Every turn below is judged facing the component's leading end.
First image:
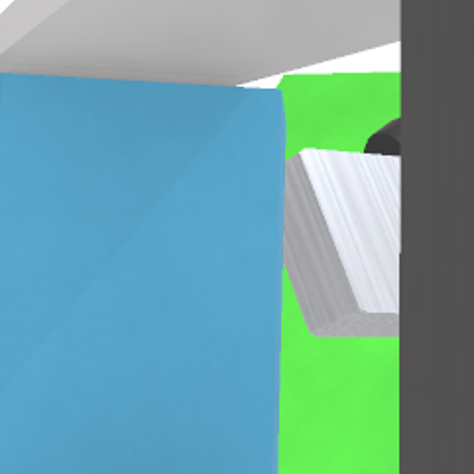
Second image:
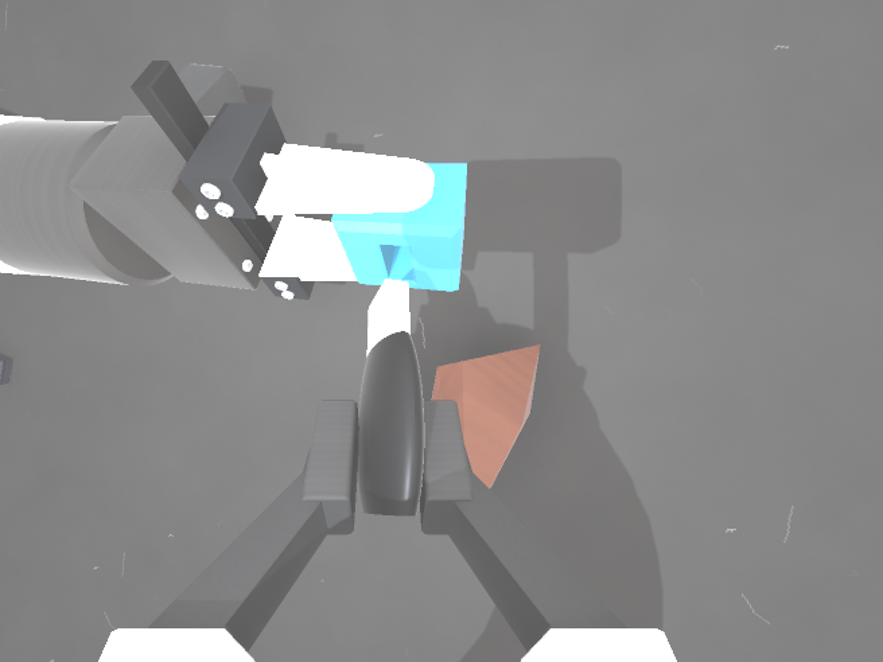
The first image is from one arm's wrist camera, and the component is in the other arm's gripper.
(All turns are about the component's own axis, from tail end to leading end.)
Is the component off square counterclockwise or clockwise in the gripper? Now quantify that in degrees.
17° counterclockwise
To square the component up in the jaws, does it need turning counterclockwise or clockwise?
Clockwise
